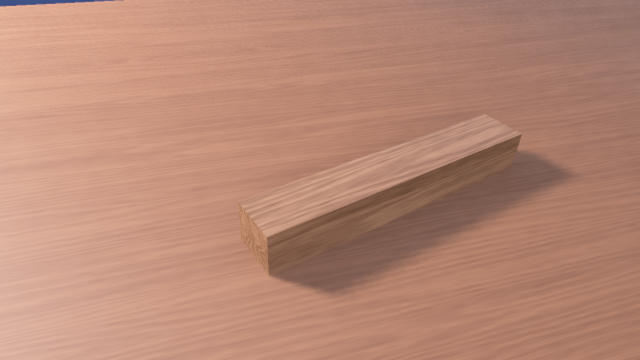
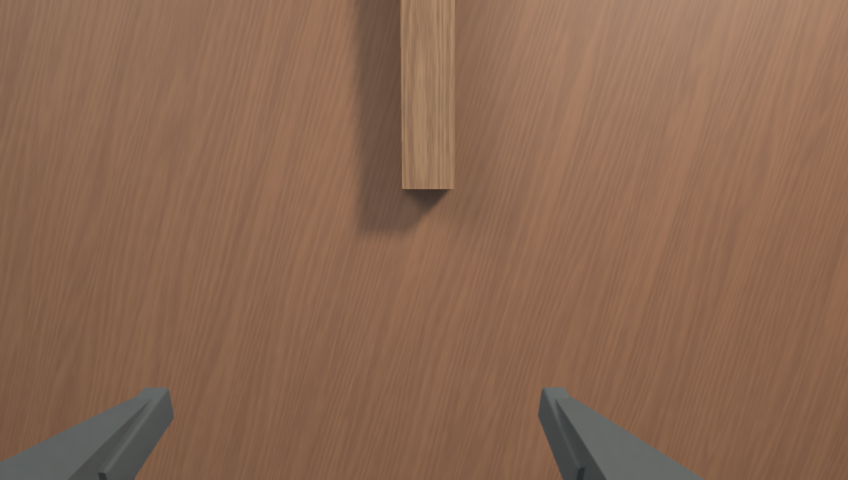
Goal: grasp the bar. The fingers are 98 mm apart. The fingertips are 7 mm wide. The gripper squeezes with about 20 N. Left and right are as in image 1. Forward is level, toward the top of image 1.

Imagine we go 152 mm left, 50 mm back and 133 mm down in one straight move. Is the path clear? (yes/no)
yes
